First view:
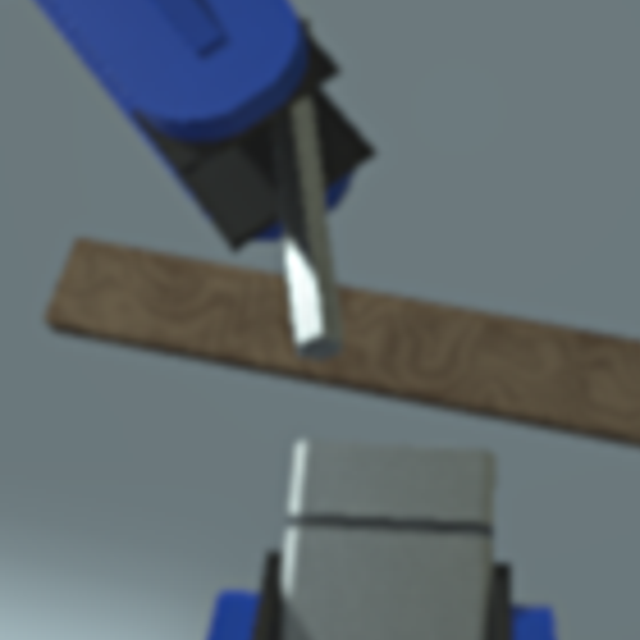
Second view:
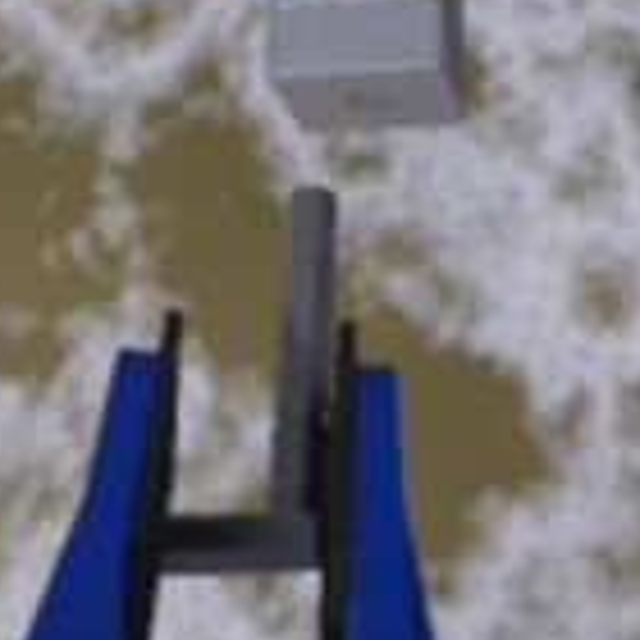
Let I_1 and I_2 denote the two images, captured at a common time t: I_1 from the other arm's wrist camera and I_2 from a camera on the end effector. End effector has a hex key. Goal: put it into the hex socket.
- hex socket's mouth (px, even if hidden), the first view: (393, 486)
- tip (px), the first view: (321, 349)
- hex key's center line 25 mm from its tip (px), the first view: (294, 138)
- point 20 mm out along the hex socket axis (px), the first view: (405, 297)
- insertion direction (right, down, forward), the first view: [-0.03, 0.78, -0.63]
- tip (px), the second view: (313, 194)
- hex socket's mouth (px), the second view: (369, 102)
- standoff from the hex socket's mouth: 11.4 mm
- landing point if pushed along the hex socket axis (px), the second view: (315, 78)
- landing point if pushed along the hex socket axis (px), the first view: (309, 463)

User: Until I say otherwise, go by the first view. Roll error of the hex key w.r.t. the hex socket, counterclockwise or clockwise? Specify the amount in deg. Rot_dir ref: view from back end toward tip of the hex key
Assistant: counterclockwise, 2 degrees

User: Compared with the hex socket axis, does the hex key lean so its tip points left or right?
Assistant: right

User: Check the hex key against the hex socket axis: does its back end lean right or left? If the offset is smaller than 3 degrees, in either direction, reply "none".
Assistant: left

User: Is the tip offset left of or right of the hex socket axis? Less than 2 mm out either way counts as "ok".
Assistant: left

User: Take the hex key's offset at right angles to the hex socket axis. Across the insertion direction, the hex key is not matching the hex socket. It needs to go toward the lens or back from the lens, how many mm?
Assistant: Back from the lens, 3.7 mm.
